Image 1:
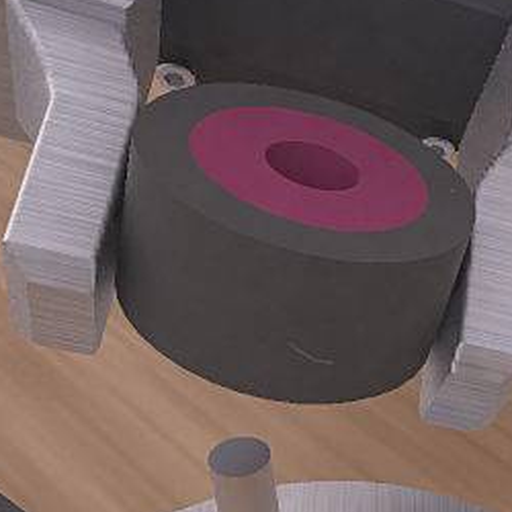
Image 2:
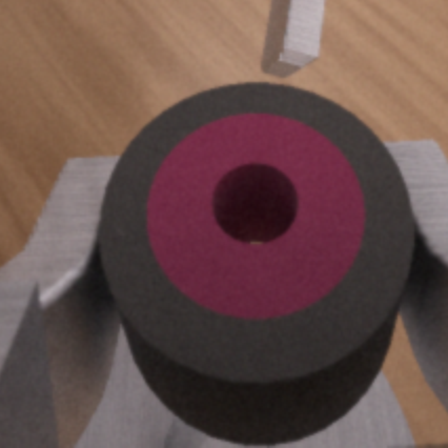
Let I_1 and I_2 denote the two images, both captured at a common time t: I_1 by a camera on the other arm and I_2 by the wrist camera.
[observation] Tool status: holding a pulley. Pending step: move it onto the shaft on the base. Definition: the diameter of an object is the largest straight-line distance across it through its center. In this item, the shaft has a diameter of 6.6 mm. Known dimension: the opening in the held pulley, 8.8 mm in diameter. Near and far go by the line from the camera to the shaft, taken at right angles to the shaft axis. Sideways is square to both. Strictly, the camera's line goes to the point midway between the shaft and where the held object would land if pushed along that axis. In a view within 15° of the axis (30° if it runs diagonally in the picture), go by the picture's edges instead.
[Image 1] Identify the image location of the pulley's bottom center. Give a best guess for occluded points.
(279, 308)
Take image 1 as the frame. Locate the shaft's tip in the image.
(239, 456)
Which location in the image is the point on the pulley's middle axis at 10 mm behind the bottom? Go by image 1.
(299, 223)
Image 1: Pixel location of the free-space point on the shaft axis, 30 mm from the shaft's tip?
(195, 202)
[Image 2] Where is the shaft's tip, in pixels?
(263, 302)
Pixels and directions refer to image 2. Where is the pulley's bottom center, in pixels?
(257, 279)
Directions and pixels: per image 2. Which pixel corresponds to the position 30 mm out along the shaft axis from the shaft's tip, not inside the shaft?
(336, 177)
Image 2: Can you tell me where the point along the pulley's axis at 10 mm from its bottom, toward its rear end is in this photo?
(256, 234)
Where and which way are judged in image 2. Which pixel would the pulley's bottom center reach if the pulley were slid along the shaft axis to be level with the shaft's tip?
(226, 337)
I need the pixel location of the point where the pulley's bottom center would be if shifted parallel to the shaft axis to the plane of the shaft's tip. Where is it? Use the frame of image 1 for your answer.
(295, 426)
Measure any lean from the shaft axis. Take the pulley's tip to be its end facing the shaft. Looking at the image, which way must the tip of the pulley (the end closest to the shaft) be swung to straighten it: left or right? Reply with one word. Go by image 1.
right
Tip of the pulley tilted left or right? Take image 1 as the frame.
Left
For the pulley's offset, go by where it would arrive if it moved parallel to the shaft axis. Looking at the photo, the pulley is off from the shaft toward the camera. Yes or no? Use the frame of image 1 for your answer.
No
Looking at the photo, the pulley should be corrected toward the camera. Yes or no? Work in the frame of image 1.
Yes
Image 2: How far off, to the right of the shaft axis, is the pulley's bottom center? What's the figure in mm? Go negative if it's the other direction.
-2.0
